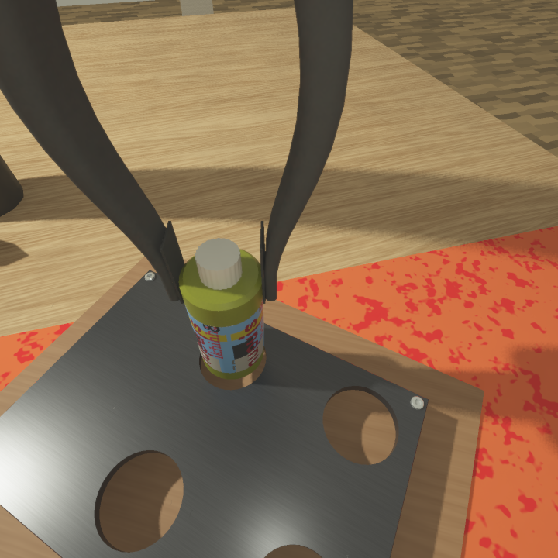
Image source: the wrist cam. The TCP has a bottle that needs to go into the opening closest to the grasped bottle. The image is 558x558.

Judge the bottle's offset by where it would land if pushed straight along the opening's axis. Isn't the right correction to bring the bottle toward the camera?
Yes

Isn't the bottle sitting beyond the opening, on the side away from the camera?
Yes

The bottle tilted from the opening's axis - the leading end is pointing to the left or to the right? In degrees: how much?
1° left

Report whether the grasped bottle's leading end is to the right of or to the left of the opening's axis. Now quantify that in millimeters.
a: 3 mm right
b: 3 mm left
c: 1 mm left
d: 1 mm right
d

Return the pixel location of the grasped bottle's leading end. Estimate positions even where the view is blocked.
[233, 351]

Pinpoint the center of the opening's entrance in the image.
[232, 357]

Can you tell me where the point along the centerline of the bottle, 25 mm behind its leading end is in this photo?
[230, 330]

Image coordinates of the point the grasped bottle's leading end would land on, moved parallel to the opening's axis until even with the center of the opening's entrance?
[233, 352]

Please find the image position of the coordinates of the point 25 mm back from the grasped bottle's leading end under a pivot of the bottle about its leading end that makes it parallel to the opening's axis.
[229, 330]
